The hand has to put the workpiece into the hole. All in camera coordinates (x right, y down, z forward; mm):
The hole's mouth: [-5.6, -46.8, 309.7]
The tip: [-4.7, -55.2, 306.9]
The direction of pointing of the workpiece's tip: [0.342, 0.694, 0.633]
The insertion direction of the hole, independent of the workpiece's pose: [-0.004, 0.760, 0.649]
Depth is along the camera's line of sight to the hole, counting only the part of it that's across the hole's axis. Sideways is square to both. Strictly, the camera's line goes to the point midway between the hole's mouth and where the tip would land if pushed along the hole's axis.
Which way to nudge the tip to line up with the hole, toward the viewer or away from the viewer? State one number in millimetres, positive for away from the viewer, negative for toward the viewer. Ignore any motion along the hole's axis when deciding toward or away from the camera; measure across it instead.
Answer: -3.3
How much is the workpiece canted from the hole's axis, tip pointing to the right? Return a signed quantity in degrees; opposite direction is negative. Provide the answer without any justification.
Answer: 20
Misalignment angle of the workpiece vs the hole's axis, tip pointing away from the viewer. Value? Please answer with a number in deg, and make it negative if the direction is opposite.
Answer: 2
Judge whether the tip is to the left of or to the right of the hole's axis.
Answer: right
